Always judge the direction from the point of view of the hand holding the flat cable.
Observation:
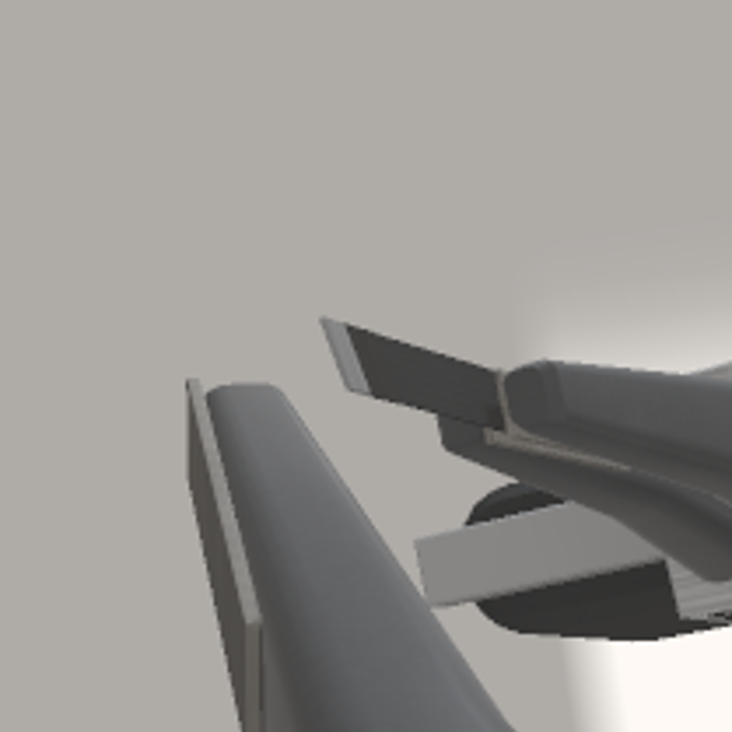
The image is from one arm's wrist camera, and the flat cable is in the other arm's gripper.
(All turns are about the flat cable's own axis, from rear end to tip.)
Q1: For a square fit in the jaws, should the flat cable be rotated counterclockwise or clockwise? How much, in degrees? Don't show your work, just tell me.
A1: counterclockwise, 12°
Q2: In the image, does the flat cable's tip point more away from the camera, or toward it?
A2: toward
